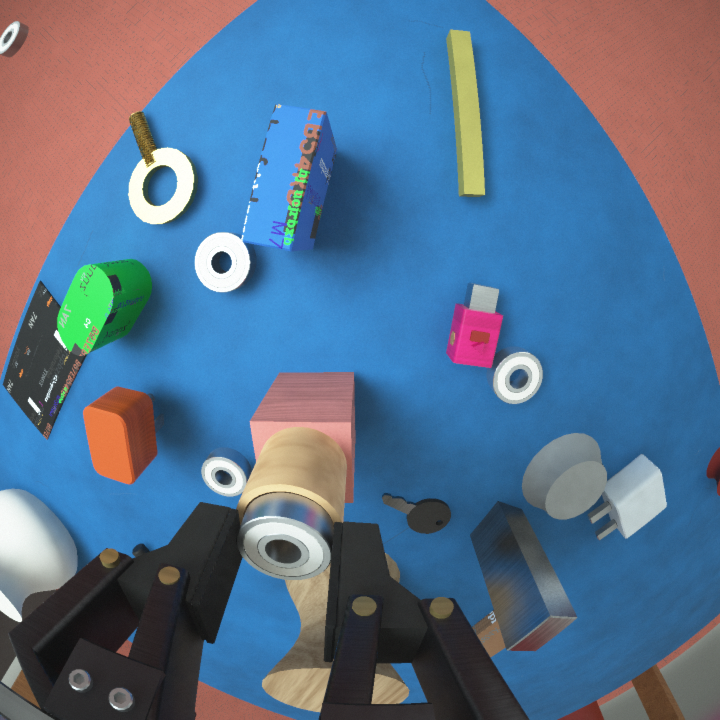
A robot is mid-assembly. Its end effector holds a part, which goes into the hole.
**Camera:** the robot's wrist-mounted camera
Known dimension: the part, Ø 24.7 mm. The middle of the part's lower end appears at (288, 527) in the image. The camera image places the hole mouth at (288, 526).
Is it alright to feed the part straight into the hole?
Yes. It's lined up and straight, so slide it straight in.
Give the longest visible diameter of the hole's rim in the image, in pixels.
93
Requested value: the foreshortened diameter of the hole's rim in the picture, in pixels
63
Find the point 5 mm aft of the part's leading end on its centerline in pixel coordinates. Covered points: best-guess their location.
(285, 539)
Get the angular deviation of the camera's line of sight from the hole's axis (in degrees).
45
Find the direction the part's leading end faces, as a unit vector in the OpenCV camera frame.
[-0.01, -0.31, 0.95]
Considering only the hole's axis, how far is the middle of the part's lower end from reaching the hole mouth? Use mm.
0.2 mm
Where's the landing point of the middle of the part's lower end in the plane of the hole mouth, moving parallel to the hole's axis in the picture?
(288, 526)
